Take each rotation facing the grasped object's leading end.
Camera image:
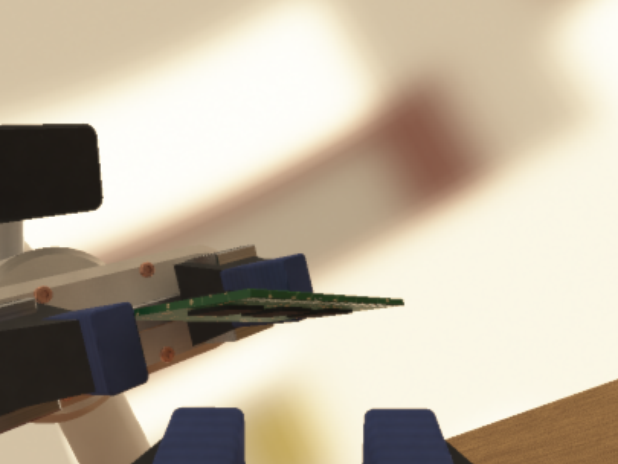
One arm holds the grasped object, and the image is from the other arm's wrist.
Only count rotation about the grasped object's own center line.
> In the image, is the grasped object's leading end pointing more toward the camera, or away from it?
toward
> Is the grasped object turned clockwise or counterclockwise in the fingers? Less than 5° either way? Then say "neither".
clockwise
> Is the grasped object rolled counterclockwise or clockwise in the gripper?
clockwise
